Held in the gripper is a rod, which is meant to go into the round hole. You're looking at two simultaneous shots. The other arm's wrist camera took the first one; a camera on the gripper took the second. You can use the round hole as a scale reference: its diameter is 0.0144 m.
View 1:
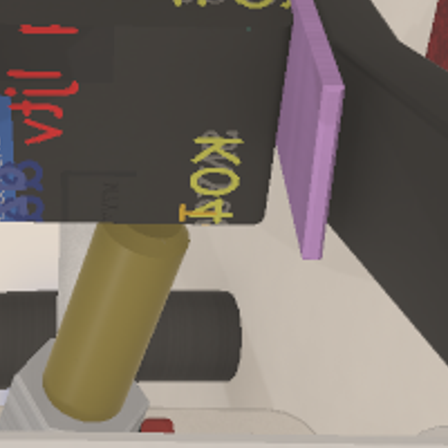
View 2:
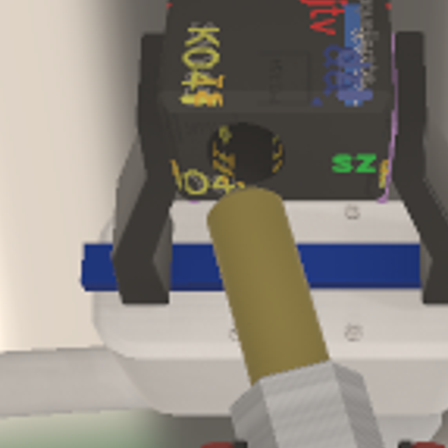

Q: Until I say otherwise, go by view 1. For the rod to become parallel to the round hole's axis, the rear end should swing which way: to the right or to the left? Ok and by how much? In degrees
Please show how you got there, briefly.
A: Tip at (149,215)
30 mm back along its center line: (93,362)
If it were straight, that would be at (143,340)
The difference has a component of 47.6 px to the left
At about 6.13 px/mm, that's 47.6 / 6.13 = 7.8 mm
Its rear end leans asin(7.8 / 30) = 15° that way, so its tip points to the right
=> right, 15°
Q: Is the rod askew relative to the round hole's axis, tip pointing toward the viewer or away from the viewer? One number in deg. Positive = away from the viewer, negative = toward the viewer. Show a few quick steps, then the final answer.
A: Tip at (149,215)
30 mm back along its center line: (93,362)
If it were straight, that would be at (143,340)
The difference has a component of 31.3 px toward the viewer
At about 5.3 px/mm, that's 31.3 / 5.3 = 5.9 mm
Its rear end leans asin(5.9 / 30) = 11° that way, so its tip points away from the viewer
=> 11
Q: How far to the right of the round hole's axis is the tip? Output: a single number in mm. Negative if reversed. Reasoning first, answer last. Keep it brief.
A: Tip at (149,215), round hole at (151,159)
Gap along the axis ≈ 11.8 mm
Pushed straight in, it lands at (152,158)
Its miss has a component of 0.7 px to the right
Scale that way ≈ 7.01 px/mm
Offset = 0.7 / 7.01 = 0.1 mm
=> 0.1
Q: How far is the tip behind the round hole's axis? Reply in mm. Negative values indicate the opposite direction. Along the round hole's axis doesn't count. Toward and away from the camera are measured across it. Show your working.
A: Tip at (149,215), round hole at (151,159)
Gap along the axis ≈ 11.8 mm
Pushed straight in, it lands at (152,158)
Its miss has a component of 0.6 px away from the viewer
Scale that way ≈ 5.0 px/mm
Offset = 0.6 / 5.0 = 0.1 mm
=> 0.1
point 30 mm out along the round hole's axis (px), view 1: (144,294)
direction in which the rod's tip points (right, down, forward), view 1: [0.29, -0.87, -0.39]
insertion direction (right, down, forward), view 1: [0.03, -0.82, -0.58]
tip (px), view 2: (242,204)
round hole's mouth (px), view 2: (245,154)
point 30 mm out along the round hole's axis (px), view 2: (238,289)
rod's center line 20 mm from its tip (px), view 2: (271,305)
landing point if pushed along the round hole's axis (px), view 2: (245,153)
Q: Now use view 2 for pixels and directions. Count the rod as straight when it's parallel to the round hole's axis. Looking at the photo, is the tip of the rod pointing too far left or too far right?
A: It's pointing too far left.
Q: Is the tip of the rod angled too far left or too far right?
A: Too far left
